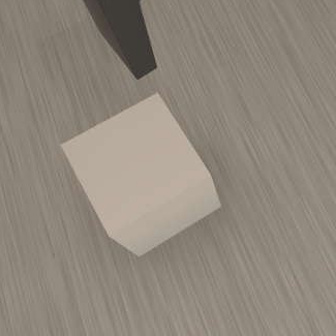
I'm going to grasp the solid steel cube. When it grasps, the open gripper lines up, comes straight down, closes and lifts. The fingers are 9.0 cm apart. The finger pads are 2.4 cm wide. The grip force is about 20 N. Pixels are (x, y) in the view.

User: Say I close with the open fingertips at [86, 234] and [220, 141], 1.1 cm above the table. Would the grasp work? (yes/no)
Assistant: yes
